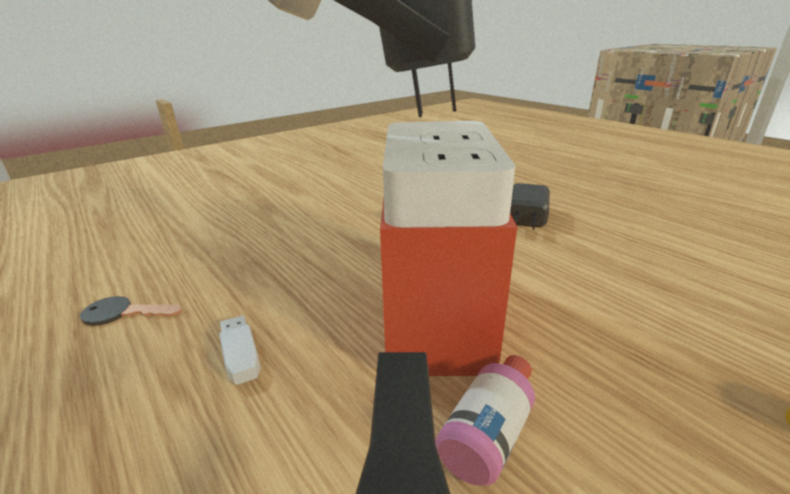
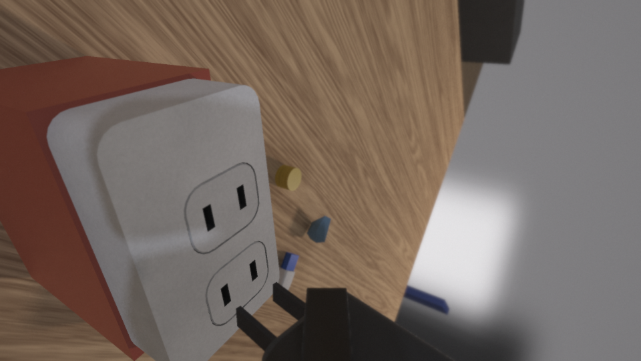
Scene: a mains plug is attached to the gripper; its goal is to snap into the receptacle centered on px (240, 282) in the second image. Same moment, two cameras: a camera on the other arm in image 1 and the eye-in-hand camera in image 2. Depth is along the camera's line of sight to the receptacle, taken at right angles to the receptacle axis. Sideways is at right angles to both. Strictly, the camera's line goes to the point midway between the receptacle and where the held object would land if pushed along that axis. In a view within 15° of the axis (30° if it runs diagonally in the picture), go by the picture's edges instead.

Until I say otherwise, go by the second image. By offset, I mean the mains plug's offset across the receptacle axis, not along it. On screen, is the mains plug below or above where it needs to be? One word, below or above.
below

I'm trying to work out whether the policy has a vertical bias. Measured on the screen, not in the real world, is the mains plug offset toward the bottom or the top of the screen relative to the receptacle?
Bottom

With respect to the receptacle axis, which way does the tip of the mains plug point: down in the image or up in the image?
Up

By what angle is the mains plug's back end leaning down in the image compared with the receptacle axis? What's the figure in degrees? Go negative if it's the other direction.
8.8

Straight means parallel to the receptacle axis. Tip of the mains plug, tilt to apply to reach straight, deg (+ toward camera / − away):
3.2°

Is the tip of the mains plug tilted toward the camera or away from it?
away

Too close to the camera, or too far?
Too close.

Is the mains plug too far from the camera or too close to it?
Too close to the camera, by 10 mm.
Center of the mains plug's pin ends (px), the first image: (437,112)
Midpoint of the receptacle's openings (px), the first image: (458,156)
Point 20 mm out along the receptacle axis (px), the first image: (461,101)
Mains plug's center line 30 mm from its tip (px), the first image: (426,24)
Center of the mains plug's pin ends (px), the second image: (256,302)
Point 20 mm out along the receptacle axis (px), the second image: (289,307)
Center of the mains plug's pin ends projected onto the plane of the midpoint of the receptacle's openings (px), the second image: (218,282)
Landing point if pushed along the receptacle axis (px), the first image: (436,152)
